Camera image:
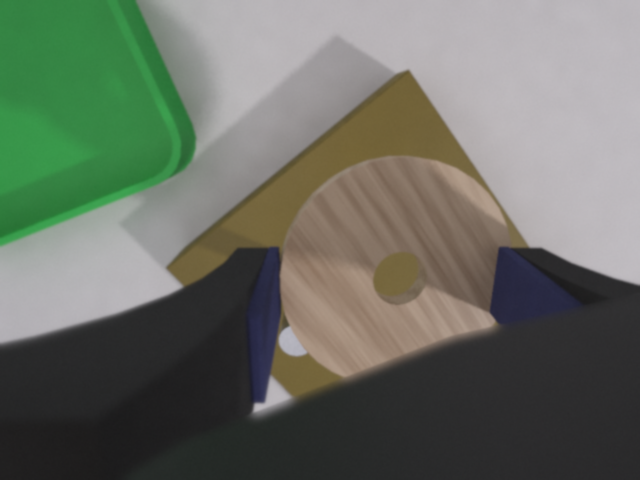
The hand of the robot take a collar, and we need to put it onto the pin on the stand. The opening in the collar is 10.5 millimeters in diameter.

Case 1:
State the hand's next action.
Tilt the collar's back end 8° to the left and 3° away from the viewer, pivoting on its leading end. Move the collar 21.9 mm to the left and 18.6 mm away from the viewer. Then guide it straight on.

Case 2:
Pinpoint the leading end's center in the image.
[392, 271]

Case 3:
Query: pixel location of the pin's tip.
[296, 340]

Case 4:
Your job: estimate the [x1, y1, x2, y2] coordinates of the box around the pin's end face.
[279, 325, 313, 355]

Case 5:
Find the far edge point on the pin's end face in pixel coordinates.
[298, 355]

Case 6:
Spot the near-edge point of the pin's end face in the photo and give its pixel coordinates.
[294, 325]

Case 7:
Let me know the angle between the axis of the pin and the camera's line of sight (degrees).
32°

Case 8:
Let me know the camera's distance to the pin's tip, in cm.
10.0 cm

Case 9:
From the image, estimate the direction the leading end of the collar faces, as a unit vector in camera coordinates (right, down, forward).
[-0.13, -0.24, 0.96]

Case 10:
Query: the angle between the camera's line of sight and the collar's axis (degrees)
25°

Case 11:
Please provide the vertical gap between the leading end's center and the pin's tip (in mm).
8.0 mm

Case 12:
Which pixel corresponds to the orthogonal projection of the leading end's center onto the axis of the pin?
[294, 361]

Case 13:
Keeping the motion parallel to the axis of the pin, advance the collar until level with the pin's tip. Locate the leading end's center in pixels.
[386, 256]
